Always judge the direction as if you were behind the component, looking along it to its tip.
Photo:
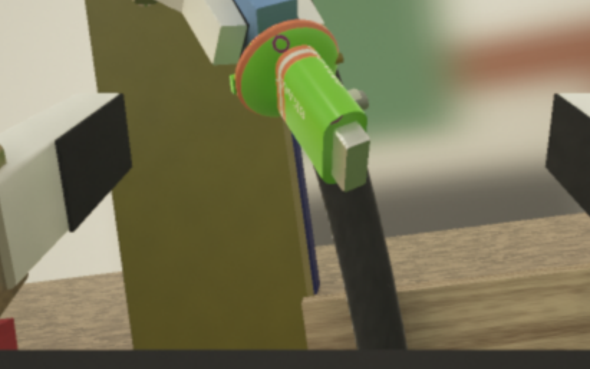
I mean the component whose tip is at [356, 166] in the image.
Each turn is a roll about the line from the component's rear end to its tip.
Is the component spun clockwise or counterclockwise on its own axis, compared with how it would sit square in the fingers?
clockwise
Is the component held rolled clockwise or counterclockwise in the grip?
clockwise
